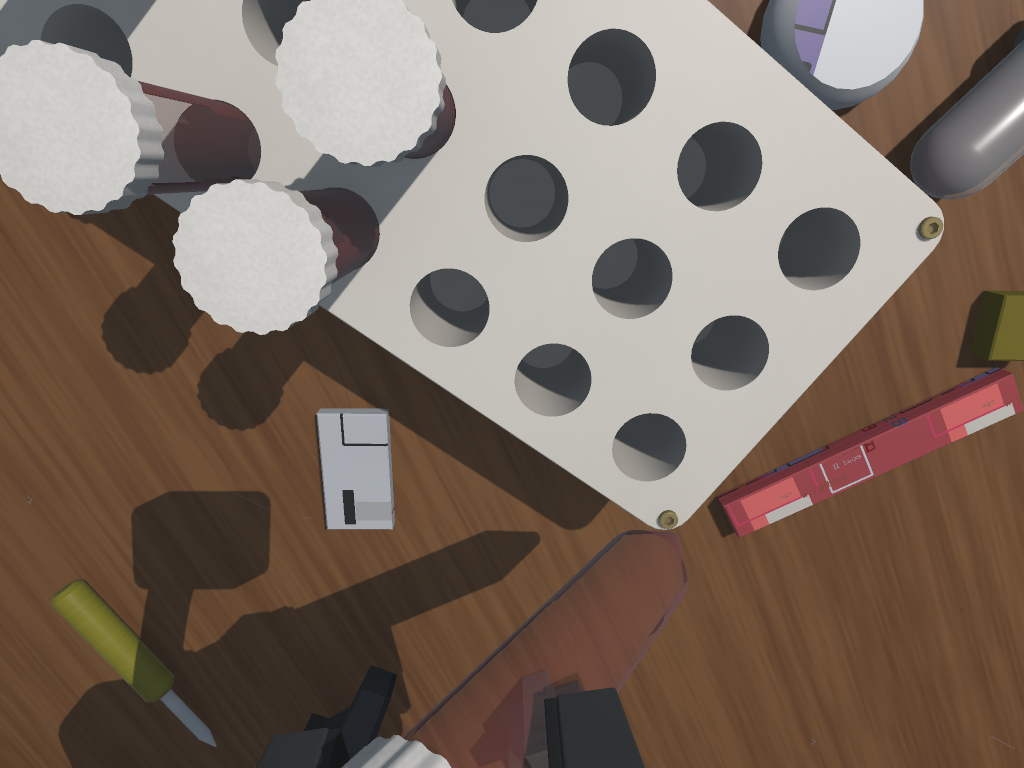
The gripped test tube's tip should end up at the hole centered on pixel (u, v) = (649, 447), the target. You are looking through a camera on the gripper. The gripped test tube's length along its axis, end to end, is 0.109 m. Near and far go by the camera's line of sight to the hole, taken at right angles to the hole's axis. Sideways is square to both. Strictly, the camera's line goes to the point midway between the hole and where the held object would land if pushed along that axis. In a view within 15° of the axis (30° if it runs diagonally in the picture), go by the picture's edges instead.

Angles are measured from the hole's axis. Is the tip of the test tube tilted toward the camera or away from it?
away
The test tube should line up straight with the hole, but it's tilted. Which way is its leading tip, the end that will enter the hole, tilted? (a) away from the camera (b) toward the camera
a
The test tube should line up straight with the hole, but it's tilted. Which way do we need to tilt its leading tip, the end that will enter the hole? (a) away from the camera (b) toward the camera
b
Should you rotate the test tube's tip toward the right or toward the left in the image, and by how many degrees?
Toward the left, 26°
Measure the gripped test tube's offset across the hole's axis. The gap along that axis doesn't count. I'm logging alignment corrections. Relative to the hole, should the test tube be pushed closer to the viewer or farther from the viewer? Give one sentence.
It should be pushed closer to the viewer.
